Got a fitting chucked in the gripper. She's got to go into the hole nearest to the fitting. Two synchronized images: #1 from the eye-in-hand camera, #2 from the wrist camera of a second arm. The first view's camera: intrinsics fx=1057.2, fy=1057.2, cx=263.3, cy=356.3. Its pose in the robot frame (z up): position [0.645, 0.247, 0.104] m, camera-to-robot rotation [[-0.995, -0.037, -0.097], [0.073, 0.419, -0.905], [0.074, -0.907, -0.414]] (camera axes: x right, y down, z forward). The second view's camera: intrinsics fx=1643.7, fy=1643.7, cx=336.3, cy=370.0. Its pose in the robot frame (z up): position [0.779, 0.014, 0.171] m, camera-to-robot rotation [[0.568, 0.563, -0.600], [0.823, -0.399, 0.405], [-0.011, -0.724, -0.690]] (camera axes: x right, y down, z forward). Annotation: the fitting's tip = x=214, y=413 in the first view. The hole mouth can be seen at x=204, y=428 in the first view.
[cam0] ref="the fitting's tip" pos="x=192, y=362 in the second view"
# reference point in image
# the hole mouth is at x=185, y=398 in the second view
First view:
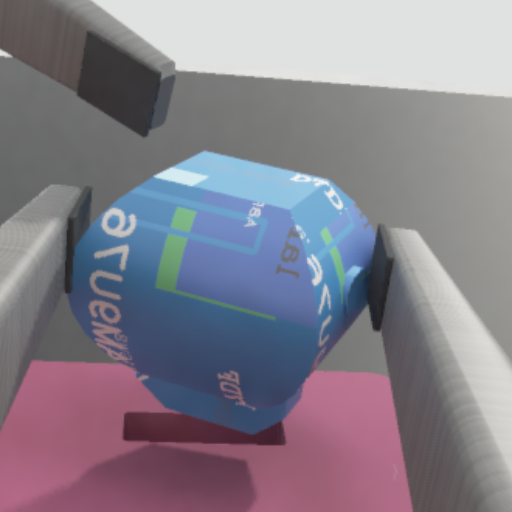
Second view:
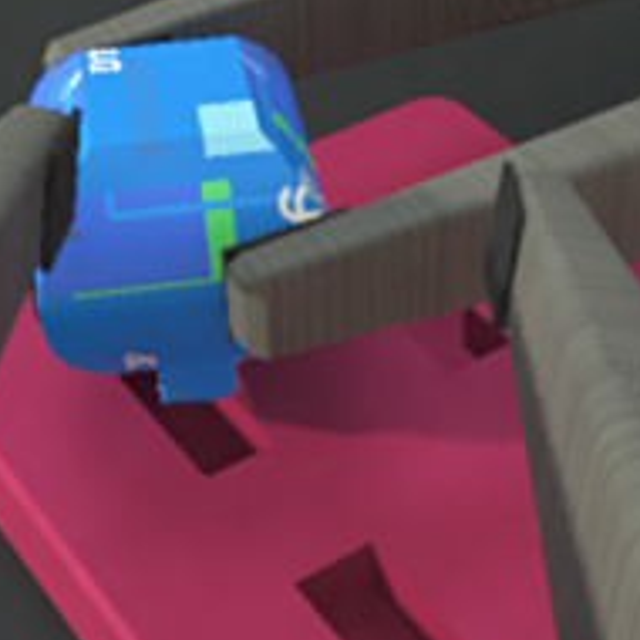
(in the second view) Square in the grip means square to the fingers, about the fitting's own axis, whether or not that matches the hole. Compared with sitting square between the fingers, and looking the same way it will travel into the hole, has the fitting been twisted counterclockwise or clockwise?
clockwise
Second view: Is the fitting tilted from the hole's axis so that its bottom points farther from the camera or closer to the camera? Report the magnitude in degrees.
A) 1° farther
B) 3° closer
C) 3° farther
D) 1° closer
B
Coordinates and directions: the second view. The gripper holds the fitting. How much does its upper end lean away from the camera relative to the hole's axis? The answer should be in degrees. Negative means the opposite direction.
3
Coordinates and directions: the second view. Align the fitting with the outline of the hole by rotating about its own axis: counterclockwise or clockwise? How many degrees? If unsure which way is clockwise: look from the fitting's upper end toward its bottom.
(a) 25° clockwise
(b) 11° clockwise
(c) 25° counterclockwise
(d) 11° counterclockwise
c
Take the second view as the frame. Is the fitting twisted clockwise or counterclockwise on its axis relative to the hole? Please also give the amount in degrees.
clockwise, 25°
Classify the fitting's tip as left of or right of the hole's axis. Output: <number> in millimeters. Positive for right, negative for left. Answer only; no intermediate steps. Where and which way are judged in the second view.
1.4
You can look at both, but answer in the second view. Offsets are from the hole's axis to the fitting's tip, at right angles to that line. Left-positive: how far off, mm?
-1.4 mm
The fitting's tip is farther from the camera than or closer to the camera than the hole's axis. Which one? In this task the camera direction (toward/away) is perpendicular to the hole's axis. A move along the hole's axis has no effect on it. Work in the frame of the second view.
farther
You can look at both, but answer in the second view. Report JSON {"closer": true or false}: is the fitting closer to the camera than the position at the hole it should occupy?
{"closer": false}
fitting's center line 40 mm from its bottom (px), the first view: x=242, y=188
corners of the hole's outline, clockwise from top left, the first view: x=124, y=411, x=281, y=416, x=286, y=445, x=121, y=441
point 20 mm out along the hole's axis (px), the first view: x=210, y=322
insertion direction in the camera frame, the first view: [-0.07, 0.91, 0.41]
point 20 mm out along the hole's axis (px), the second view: x=173, y=285
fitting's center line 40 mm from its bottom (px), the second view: x=167, y=101
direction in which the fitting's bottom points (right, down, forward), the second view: [0.02, 0.76, 0.65]
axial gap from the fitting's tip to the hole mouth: 4.2 mm
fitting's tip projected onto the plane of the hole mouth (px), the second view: x=194, y=384
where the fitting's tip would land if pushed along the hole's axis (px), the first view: x=213, y=435
